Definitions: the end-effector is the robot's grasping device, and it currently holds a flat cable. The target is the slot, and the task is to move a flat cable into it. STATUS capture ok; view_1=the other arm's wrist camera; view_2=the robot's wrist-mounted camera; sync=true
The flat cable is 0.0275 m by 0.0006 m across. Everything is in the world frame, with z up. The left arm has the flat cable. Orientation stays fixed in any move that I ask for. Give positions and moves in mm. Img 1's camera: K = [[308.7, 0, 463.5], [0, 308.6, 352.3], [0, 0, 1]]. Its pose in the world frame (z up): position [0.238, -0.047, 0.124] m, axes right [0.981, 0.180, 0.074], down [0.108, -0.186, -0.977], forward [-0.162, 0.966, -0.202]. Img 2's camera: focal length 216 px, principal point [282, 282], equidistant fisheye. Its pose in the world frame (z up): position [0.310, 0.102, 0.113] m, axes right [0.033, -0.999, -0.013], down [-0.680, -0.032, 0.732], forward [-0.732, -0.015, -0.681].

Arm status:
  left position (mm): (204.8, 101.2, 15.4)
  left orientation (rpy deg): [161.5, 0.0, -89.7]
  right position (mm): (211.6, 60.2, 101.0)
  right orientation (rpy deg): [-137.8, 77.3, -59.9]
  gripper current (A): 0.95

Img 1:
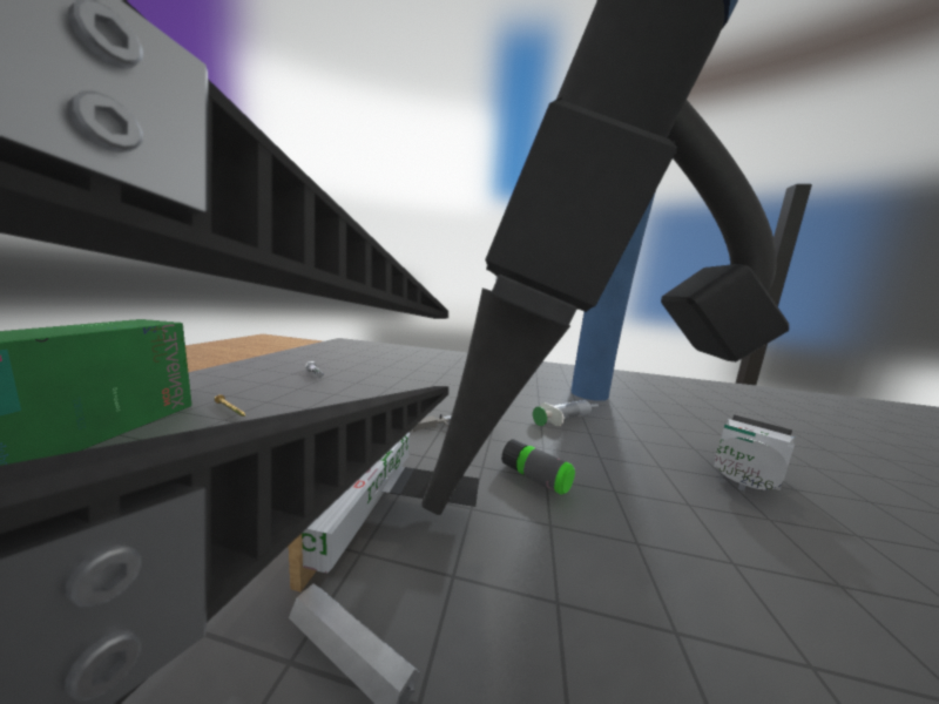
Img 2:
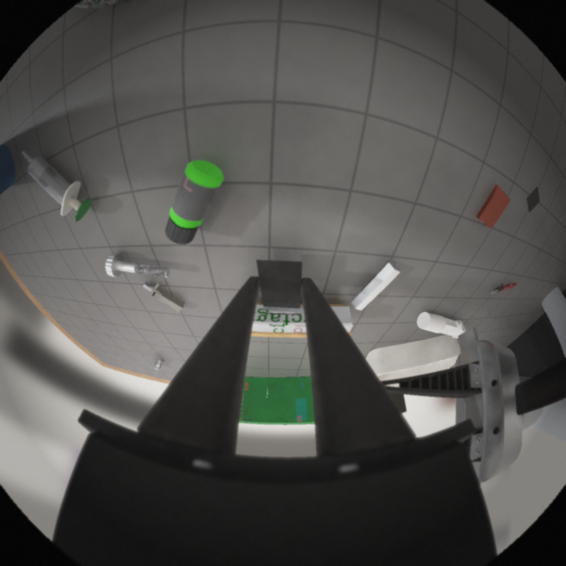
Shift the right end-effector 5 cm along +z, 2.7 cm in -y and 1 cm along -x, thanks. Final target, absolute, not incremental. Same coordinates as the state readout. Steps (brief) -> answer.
Now at (211.6, 60.2, 101.0)
Move by (-10.0, -27.0, 50.0)
x: 211.6 - 10.0 = 201.6
y: 60.2 - 27.0 = 33.2
z: 101.0 + 50.0 = 151.0
Answer: (201.6, 33.2, 151.0)
